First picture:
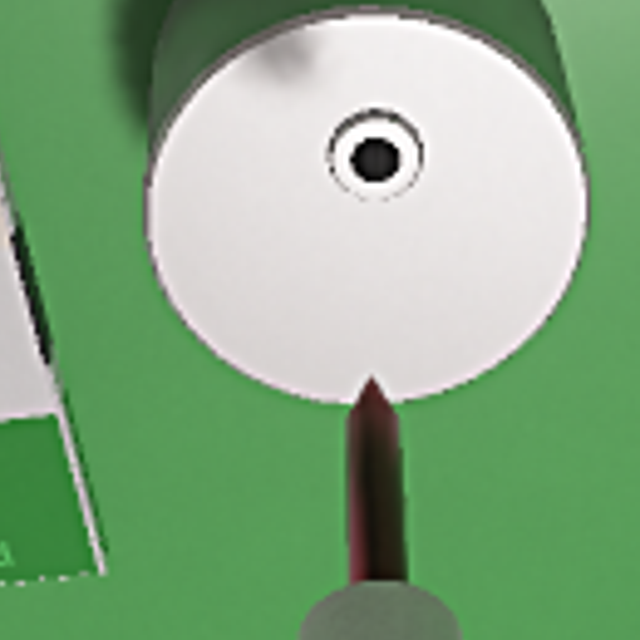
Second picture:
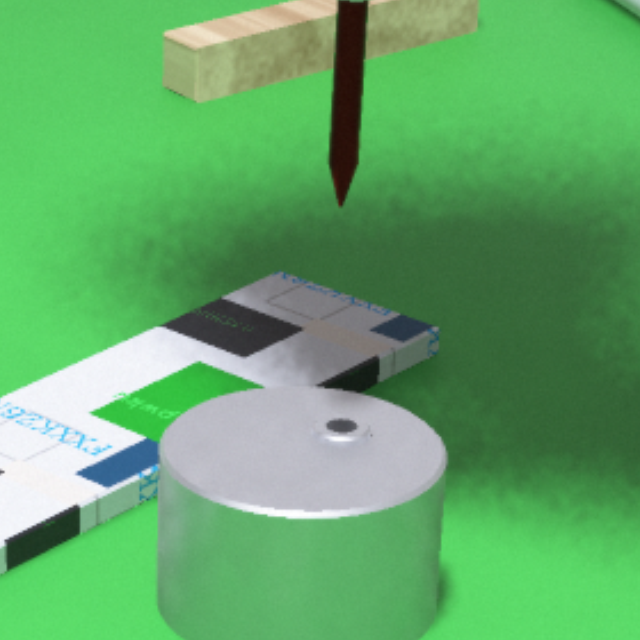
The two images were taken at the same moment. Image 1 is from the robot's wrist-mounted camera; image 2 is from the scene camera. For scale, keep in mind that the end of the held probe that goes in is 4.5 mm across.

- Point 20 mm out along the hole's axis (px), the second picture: [347, 307]
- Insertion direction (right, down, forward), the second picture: [0.01, 0.87, 0.49]
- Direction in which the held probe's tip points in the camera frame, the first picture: [-0.02, -0.63, 0.78]
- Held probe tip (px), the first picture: [371, 380]
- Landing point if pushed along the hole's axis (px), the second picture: [330, 422]
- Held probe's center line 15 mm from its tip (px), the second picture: [346, 109]
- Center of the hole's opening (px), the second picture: [341, 425]
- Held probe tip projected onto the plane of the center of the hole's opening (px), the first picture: [355, 166]
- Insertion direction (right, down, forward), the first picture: [-0.05, -0.66, 0.75]
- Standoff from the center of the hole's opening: 36.0 mm
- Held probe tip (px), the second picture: [340, 206]

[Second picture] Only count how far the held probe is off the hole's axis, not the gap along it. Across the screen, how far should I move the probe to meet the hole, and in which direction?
1.8 mm to the right
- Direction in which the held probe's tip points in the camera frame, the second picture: [0.00, 0.89, 0.45]
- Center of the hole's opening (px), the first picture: [376, 160]

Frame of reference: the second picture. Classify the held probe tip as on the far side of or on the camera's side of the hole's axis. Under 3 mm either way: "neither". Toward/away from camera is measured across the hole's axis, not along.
neither

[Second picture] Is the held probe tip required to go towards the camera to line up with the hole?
Yes

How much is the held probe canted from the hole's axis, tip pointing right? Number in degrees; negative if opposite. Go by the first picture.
1
